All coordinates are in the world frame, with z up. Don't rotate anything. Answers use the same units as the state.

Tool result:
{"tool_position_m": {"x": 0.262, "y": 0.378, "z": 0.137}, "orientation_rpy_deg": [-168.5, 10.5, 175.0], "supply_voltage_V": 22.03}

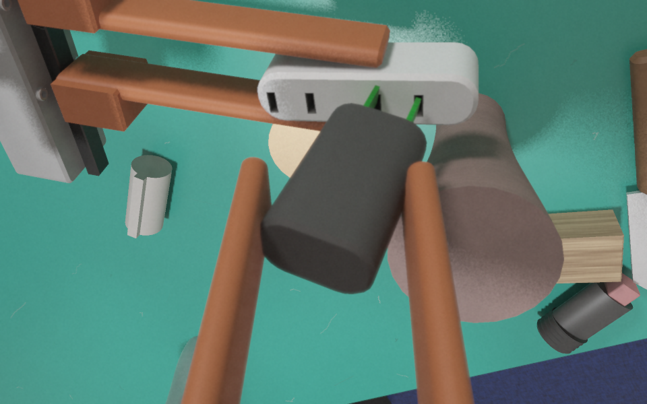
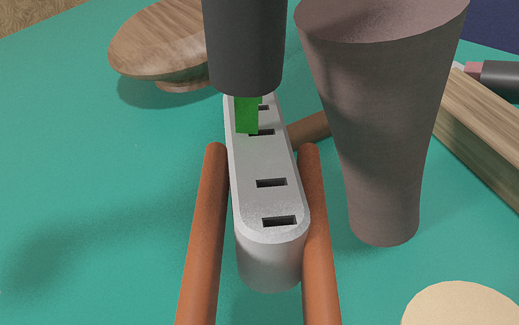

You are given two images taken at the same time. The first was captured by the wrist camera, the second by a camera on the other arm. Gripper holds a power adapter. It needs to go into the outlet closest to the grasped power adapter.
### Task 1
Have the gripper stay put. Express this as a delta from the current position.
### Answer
{"x": 0.000, "y": 0.000, "z": 0.000}
